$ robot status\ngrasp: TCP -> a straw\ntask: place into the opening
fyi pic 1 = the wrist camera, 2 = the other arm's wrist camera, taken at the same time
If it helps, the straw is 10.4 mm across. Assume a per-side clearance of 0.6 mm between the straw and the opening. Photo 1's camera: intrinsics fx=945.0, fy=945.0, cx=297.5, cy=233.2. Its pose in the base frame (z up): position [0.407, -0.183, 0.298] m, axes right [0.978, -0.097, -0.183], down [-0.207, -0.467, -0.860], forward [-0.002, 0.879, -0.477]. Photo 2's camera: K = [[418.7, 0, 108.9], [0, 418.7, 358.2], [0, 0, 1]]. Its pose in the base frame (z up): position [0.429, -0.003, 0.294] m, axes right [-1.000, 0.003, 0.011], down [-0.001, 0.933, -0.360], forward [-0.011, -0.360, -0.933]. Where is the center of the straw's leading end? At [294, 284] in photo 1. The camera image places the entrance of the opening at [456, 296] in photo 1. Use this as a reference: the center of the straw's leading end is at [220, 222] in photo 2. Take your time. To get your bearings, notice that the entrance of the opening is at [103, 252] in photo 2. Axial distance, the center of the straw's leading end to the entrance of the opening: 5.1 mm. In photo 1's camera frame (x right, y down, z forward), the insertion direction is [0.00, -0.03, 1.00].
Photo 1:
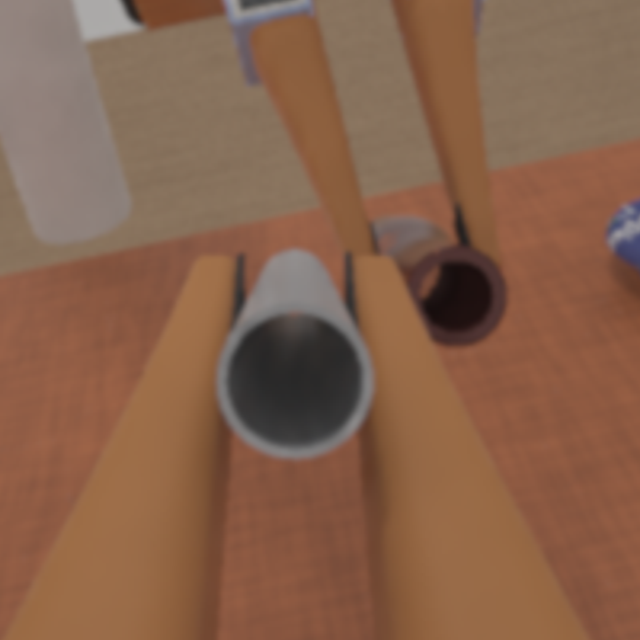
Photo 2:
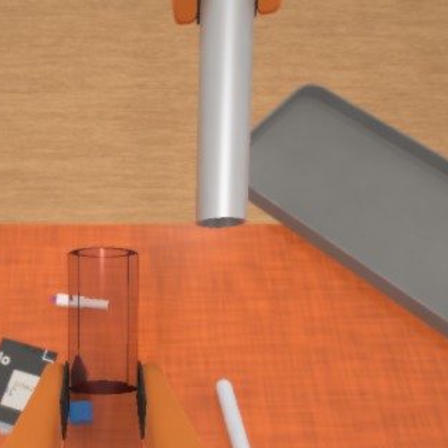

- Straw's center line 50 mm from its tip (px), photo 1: [294, 325]
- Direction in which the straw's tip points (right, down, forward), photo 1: [0.00, -0.03, 1.00]
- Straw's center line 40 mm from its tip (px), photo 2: [226, 14]
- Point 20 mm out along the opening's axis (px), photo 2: [103, 160]
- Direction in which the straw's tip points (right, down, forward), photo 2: [0.00, 0.99, 0.10]
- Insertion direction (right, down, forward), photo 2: [0.00, 0.99, 0.10]
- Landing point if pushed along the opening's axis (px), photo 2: [220, 247]
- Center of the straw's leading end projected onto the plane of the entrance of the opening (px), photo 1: [294, 281]
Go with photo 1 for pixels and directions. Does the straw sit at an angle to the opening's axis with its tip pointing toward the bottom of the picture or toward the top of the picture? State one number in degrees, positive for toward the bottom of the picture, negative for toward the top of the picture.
0
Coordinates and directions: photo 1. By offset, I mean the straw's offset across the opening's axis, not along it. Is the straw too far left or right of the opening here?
left
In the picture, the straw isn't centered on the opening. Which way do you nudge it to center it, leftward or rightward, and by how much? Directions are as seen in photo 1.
Rightward, 25 mm
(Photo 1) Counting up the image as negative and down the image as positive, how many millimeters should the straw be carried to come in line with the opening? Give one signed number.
+2 mm
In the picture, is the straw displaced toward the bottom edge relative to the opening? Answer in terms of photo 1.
No
